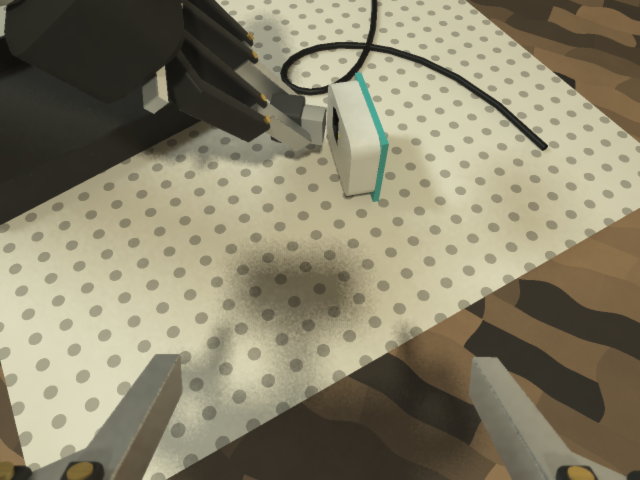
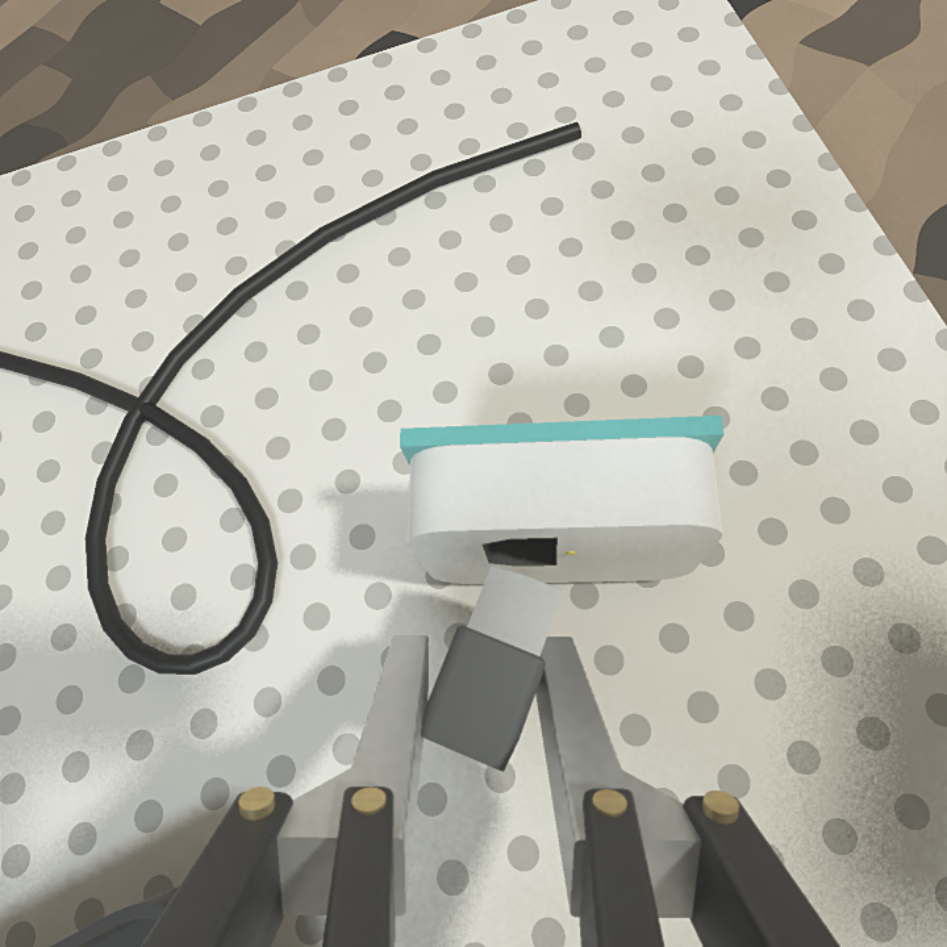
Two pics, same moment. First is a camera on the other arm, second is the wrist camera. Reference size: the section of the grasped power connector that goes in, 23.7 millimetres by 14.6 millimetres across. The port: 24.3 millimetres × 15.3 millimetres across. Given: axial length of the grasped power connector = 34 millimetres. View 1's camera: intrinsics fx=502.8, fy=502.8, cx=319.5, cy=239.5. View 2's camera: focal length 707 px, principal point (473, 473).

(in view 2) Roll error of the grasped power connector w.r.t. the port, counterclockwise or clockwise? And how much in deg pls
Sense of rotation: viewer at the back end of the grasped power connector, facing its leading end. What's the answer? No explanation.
Clockwise, 7 degrees

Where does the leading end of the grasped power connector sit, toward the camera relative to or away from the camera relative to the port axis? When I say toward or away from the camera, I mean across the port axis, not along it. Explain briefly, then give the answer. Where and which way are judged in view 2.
View 2: leading end at (523, 586), port at (521, 553)
View 1: leading end at (324, 124), port at (335, 124)
Let g be the gap along the axis, d the offset away from view 2's camera, and s the offset to the right in view 2
s ≈ 0.3 mm
In view 2 it looks 6.8 mm out along the axis: 0.97 g + 0.24 d = 6.8
In view 1 it looks -0.9 mm across the axis (down is positive): 0.67 d + 0.74 s = -0.9
Solving: g = 7.4 mm, d = -1.7 mm
Final answer: Toward

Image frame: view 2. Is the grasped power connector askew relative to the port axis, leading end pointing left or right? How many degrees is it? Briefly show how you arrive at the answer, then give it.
Leading end at (523, 586)
30 mm back along its center line: (469, 729)
If it were straight, that would be at (526, 741)
The difference has a component of 57.3 px left
At about 5.17 px/mm, that's 57.3 / 5.17 = 11.1 mm
Its back end leans asin(11.1 / 30) = 22° that way, so its leading end points right
Final answer: Right, 22 degrees
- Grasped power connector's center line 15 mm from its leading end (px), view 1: (301, 121)
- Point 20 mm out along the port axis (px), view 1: (304, 129)
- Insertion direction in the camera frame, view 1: [0.98, -0.17, 0.12]
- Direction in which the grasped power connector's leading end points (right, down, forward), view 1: [0.99, 0.15, -0.07]
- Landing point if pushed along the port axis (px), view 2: (522, 551)
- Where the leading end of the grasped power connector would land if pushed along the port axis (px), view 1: (335, 123)
